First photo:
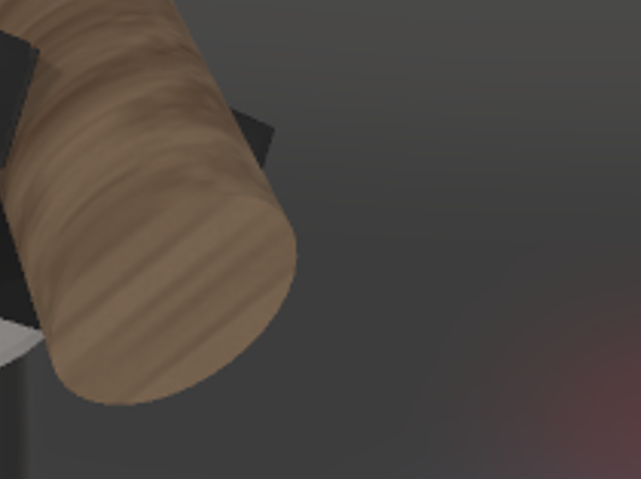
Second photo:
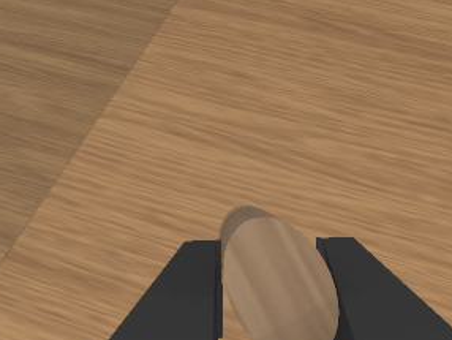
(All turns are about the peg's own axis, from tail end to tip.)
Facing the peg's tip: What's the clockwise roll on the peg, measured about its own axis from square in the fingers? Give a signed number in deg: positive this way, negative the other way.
27
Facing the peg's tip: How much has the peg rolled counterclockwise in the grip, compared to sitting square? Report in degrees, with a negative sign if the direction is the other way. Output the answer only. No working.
-27
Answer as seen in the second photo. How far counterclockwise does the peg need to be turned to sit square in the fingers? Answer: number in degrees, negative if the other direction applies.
-27
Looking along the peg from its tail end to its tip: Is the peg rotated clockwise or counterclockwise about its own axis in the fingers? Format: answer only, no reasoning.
counterclockwise
